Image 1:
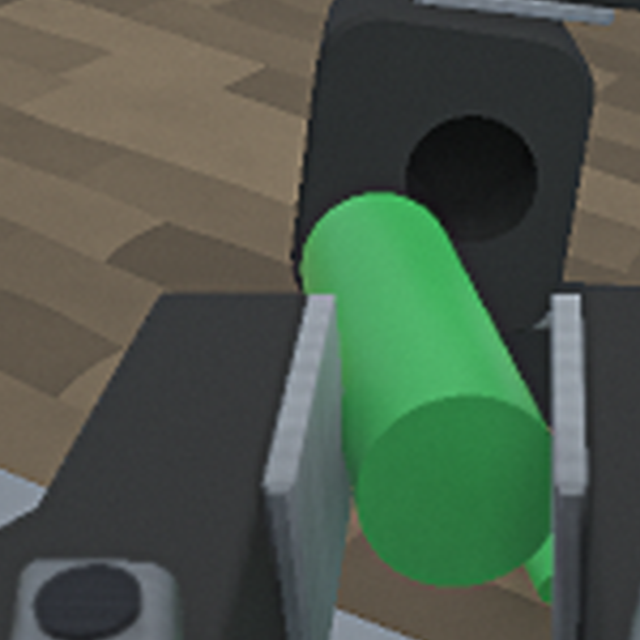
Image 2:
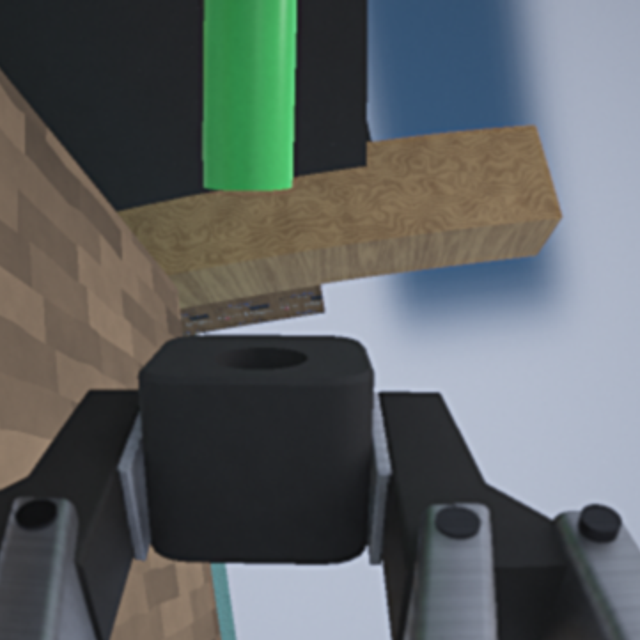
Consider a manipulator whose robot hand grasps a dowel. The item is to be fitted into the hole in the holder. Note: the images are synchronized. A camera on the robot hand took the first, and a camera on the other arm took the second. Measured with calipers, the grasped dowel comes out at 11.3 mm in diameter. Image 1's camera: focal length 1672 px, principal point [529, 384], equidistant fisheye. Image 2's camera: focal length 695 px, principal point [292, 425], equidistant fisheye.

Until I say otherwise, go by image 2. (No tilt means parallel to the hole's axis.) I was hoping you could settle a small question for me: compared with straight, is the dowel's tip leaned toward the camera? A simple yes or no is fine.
No
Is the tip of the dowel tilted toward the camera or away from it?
away
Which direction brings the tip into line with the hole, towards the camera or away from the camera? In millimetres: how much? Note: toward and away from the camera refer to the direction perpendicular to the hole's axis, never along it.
Towards, 8.0 mm
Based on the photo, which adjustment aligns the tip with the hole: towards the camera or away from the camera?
Towards
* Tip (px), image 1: [376, 266]
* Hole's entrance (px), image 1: [471, 180]
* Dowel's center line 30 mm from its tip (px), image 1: [435, 423]
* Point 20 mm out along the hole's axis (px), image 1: [483, 250]
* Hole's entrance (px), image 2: [260, 357]
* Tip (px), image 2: [247, 185]
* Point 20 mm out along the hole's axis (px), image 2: [259, 193]
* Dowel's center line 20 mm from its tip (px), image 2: [249, 32]
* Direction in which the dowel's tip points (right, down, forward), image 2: [-0.02, 0.90, 0.44]
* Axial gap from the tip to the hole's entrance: 21.0 mm
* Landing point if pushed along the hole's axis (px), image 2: [249, 343]
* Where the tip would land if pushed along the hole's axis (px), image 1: [378, 191]
